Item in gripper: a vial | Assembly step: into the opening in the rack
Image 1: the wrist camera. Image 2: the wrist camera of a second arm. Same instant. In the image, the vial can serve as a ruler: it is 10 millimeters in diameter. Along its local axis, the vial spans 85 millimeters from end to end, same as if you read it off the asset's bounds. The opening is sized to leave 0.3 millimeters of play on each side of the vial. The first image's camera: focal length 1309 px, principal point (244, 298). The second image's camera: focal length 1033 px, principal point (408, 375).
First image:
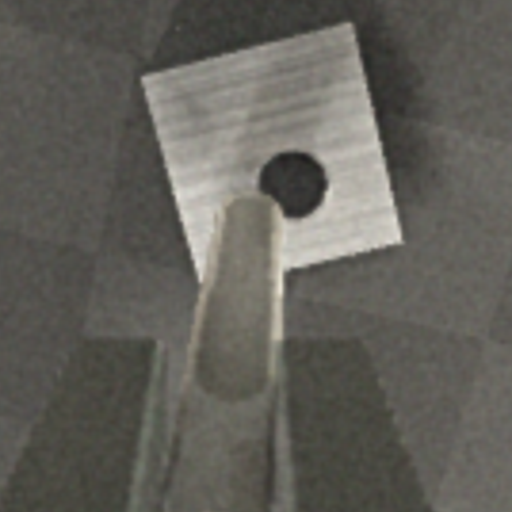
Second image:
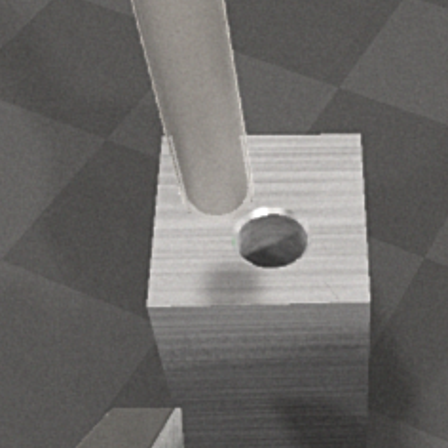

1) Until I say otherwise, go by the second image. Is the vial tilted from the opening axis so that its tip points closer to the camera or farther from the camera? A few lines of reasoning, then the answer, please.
Tip at (218, 197)
30 mm back along its center line: (182, 20)
If it were straight, that would be at (191, 13)
The difference has a component of 6.5 px closer to the camera
At about 5.66 px/mm, that's 6.5 / 5.66 = 1.1 mm
Its tail end leans asin(1.1 / 30) = 2° that way, so its tip points farther from the camera
Final answer: farther

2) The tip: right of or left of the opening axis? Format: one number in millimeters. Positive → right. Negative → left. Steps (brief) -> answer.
Tip at (218, 197), opening at (271, 237)
Gap along the axis ≈ 9.5 mm
Pushed straight in, it lands at (225, 242)
Its miss has a component of 46.4 px left
Scale that way ≈ 6.9 px/mm
Offset = 46.4 / 6.9 = 6.7 mm
Final answer: -6.7

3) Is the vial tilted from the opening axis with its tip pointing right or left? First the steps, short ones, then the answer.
Tip at (218, 197)
30 mm back along its center line: (182, 20)
If it were straight, that would be at (191, 13)
The difference has a component of 9.5 px left
At about 8.93 px/mm, that's 9.5 / 8.93 = 1.1 mm
Its tail end leans asin(1.1 / 30) = 2° that way, so its tip points right
Final answer: right

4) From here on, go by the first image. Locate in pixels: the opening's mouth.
(292, 186)

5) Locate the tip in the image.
(249, 221)

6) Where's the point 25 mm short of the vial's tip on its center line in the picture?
(241, 288)

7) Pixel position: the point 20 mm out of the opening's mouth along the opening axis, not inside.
(294, 225)

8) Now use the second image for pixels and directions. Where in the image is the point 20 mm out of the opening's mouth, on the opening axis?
(262, 135)

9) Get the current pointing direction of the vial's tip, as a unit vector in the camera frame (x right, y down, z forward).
[-0.02, 0.52, 0.86]

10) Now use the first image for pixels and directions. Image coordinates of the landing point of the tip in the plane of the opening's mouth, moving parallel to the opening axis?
(250, 203)

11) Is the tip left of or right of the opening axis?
left

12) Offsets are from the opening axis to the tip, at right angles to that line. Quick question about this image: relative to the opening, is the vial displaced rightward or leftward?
It's displaced leftward.
